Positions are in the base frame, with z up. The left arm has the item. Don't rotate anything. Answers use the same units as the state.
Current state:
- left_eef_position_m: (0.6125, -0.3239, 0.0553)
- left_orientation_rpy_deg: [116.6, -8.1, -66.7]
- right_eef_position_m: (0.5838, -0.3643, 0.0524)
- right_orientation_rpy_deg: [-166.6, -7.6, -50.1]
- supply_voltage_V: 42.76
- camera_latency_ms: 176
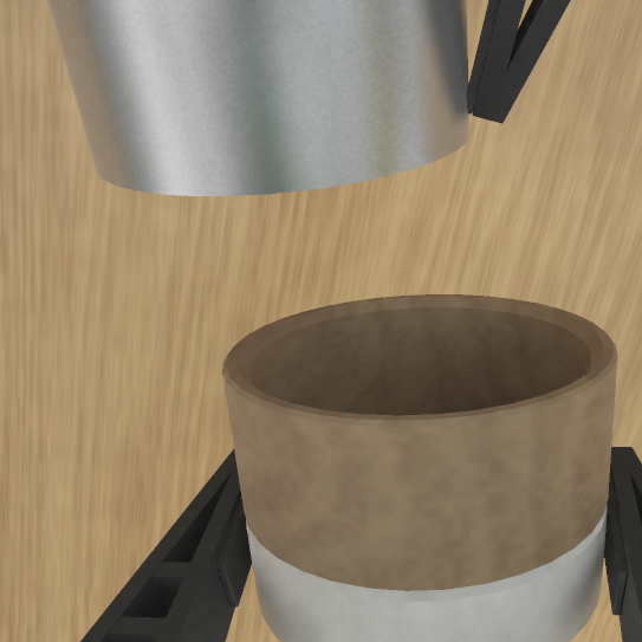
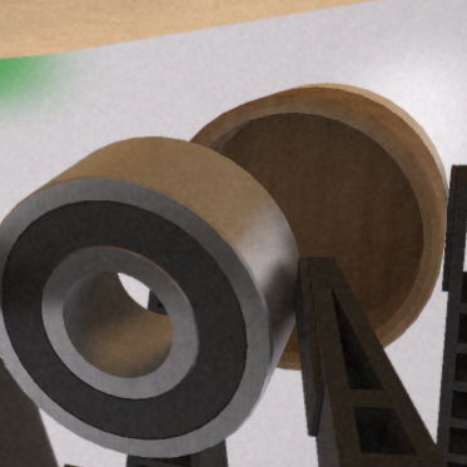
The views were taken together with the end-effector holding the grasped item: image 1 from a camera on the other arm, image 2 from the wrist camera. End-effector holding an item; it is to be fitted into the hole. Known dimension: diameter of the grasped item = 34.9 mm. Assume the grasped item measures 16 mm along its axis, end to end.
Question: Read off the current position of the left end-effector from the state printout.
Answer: (0.6125, -0.3239, 0.0553)
